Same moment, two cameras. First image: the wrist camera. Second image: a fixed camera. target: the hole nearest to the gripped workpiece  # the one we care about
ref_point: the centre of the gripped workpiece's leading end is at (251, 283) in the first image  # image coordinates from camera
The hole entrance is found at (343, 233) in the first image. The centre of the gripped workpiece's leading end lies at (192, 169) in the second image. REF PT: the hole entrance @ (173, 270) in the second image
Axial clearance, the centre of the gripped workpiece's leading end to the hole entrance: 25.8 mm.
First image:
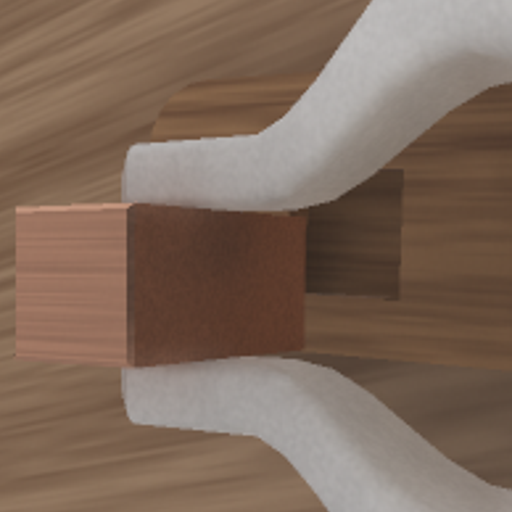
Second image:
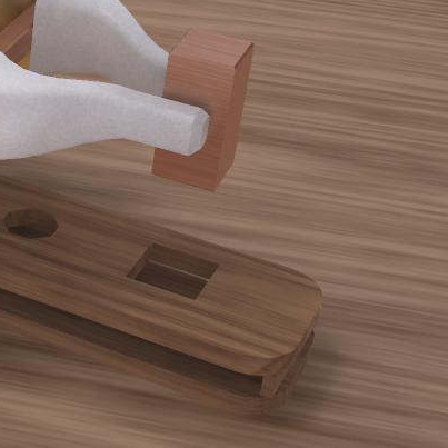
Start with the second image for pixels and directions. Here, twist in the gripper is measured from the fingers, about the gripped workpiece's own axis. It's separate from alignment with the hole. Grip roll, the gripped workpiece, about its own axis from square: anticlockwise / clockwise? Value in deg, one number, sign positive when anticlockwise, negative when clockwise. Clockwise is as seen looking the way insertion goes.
0

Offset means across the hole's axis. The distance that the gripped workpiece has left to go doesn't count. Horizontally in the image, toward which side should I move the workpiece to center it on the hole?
The left.

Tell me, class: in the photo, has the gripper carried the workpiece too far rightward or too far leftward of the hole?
It has carried it too far rightward.

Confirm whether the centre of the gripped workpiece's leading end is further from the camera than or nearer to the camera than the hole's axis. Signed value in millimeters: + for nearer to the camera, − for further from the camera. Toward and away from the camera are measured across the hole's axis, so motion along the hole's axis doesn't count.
-6.9
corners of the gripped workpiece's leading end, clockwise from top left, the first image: (203, 224), (303, 222), (303, 344), (203, 340)
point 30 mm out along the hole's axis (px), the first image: (227, 226)
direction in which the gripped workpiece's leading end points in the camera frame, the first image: [0.57, 0.01, 0.82]
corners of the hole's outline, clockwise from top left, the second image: (152, 242), (219, 264), (194, 300), (125, 276)
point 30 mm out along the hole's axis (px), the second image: (189, 168)
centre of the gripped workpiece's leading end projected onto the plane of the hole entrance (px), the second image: (178, 256)
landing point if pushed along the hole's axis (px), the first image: (348, 281)
